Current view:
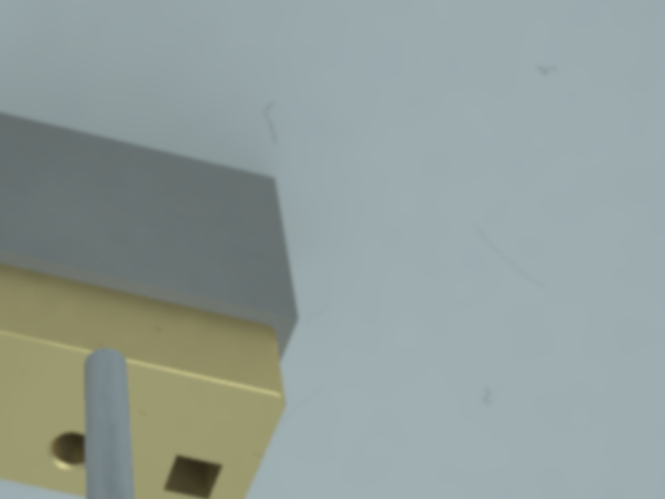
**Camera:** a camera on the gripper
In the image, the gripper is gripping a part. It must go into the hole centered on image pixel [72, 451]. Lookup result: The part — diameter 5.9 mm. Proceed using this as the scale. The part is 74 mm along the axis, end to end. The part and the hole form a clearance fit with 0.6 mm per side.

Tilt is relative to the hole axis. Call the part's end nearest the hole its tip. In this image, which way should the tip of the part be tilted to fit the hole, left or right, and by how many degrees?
Right, 2.7 degrees

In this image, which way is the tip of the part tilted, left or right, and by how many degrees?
Left, 2.7 degrees

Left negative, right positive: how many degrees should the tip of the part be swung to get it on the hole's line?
2.7°

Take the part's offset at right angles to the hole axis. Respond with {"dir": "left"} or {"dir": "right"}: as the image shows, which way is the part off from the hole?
{"dir": "right"}

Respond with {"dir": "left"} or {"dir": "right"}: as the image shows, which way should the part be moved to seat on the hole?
{"dir": "left"}

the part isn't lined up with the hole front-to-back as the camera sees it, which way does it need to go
back, away from the camera
